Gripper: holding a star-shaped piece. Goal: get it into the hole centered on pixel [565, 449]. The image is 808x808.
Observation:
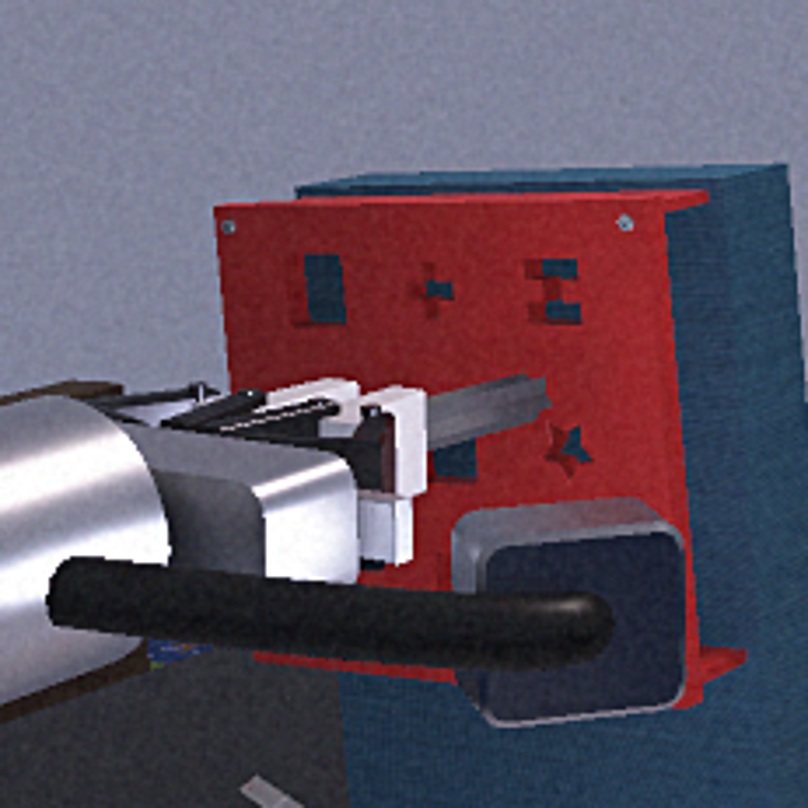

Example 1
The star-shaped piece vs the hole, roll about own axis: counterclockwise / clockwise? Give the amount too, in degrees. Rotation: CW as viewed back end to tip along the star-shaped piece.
Clockwise, 4°

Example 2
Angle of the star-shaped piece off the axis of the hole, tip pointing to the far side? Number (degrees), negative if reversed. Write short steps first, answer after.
If it were straight, the star-shaped piece would be seen about 38° from end-on
It's seen about 44° from end-on
Its back end leans 44 - 38 = 6° to the far side, so its tip points to the near side
So: -6

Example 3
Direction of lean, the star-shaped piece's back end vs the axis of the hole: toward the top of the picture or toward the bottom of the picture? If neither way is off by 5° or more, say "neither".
neither

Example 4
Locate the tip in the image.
[535, 395]

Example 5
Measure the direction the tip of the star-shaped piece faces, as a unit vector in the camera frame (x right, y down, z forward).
[0.64, -0.09, 0.76]

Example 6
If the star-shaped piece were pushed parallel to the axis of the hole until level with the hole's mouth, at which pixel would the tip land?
[542, 392]
